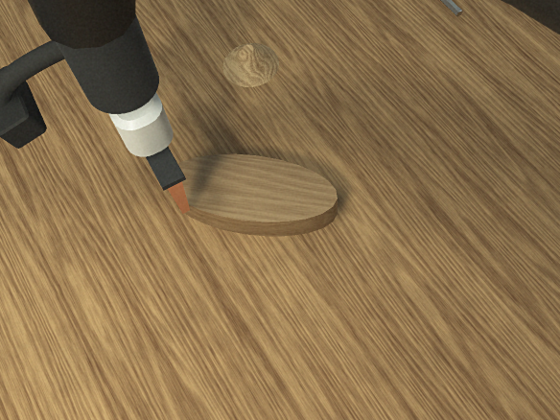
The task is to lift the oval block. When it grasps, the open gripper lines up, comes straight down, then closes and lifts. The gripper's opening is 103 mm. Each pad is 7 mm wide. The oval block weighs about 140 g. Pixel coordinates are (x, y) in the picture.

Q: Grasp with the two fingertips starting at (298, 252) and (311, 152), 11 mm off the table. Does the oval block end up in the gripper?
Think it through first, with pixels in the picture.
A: Way in: clear.
The fingers overlap it by 19 mm from their tips.
Width at the pads: 52 mm
Once gripped, the pads press on it about 20° from head-on.
Weight: about 140 g
Center of mass: (251, 194), 48 mm horizontally from the middle of where it's gripped
The pads can hold that.
Answer: Yes
